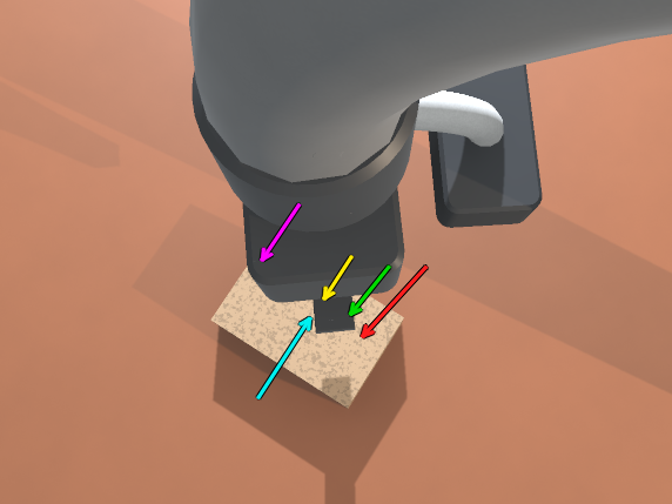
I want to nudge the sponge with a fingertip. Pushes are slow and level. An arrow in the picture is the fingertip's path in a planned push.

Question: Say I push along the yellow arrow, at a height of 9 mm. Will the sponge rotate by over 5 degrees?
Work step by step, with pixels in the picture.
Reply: The push goes from (351, 257) to (324, 298).
In the picture, it goes mostly down.
The center of mass is at (308, 321).
The push's line passes through the center of mass.
Pushing down, through the center of mass, slides it with almost no turn.
Answer: No
